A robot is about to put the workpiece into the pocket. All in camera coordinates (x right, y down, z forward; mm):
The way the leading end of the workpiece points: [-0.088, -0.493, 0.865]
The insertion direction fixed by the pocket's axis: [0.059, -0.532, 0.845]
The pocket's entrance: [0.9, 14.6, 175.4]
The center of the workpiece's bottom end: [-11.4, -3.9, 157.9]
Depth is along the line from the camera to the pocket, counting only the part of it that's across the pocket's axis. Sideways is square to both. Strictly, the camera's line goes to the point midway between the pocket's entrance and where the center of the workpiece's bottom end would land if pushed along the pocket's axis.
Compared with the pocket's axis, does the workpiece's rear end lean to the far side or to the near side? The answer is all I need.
near side
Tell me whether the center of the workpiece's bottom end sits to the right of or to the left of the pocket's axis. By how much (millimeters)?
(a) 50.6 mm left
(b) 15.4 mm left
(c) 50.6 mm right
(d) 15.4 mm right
b
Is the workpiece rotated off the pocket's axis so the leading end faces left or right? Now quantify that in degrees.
left, 8°
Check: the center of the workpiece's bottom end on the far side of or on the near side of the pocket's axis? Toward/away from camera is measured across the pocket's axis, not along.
near side
